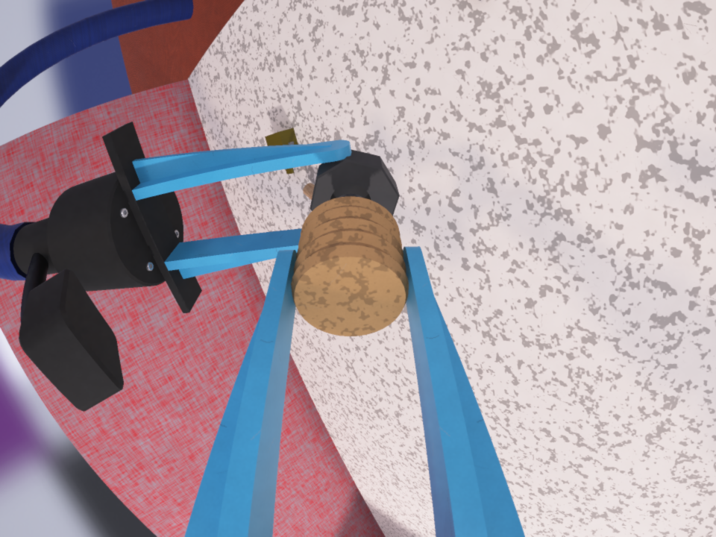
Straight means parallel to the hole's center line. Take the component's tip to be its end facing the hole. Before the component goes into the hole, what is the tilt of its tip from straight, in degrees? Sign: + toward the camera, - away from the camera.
+4°
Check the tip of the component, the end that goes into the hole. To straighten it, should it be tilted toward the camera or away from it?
Away from it
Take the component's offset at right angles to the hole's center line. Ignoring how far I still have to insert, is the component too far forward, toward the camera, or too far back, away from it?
It's too far forward.
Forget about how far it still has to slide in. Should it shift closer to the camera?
No
